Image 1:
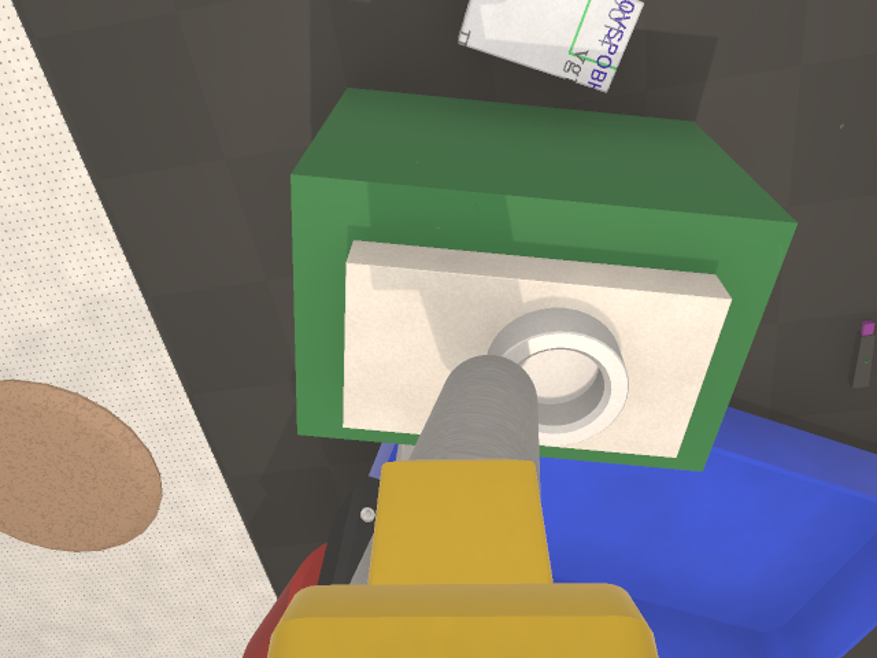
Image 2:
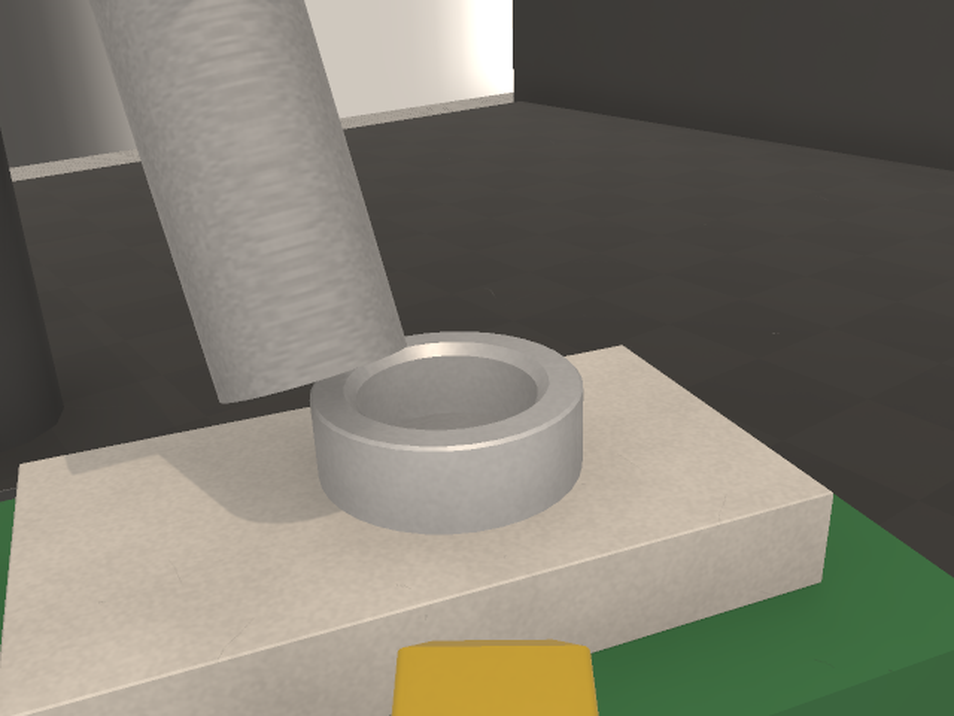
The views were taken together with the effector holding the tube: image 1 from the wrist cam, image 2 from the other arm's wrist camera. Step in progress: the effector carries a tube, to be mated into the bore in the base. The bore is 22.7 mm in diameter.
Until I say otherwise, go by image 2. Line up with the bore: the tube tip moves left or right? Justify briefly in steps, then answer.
Leading end at [314, 372], bore at [446, 381]
Gap along the axis ≈ 4.9 mm
Pushed straight in, it lands at [319, 410]
Its miss has a component of 129.1 px left
Scale that way ≈ 8.29 px/mm
Offset = 129.1 / 8.29 = 15.6 mm
So: Right
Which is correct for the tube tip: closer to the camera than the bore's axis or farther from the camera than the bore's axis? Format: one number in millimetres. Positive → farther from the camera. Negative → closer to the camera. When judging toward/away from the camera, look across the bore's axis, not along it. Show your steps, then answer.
Image 2: leading end at [314, 372], bore at [446, 381]
Image 1: leading end at [489, 401], bore at [557, 392]
Let g be the gap along the axis, d the offset away from image 2's camera, and s the offset to the right in image 2
s ≈ -15.6 mm
In image 2 it looks 1.9 mm out along the axis: 0.91 g + 0.42 d + 0.03 s = 1.9
In image 1 it looks -0.4 mm out along the axis: 0.6 g - 0.67 d + 0.43 s = -0.4
Solving: g = 4.9 mm, d = -5.0 mm
So: -5.0
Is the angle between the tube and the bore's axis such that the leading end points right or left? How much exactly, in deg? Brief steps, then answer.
Leading end at [314, 372]
30 mm back along its center line: [235, 117]
If it were straight, that would be at [284, 107]
The difference has a component of 58.8 px left
At about 9.43 px/mm, that's 58.8 / 9.43 = 6.2 mm
Its rear end leans asin(6.2 / 30) = 12° that way, so its leading end points right
So: 12° right
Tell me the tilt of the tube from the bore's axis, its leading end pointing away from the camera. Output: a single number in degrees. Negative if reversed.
-18
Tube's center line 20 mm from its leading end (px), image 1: [483, 429]
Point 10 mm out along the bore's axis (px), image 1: [562, 419]
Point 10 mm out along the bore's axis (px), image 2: [442, 306]
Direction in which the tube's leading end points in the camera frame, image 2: [0.28, 0.95, 0.12]
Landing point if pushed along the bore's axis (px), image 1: [488, 389]
